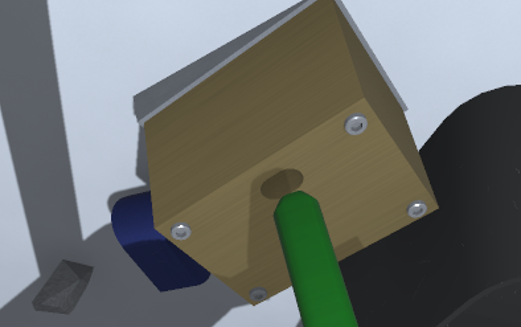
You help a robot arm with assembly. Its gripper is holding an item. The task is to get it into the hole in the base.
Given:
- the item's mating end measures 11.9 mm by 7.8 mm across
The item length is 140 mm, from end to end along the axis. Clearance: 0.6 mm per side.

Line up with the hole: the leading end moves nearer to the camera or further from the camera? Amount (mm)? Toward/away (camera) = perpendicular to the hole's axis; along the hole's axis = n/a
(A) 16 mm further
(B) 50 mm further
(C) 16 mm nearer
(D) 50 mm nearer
A
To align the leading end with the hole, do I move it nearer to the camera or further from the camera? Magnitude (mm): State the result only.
further, 16 mm
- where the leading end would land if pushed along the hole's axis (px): (278, 138)
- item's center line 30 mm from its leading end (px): (320, 293)
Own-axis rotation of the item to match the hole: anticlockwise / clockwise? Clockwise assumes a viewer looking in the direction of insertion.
anticlockwise
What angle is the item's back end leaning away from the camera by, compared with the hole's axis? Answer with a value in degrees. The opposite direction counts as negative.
1.4
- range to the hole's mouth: 21.7 cm
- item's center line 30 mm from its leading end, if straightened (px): (314, 293)
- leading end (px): (292, 199)
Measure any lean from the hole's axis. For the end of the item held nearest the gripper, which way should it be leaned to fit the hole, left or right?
left
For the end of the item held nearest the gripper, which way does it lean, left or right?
right
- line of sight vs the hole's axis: 44.9 degrees
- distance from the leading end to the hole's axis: 16 mm
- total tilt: 3.0 degrees
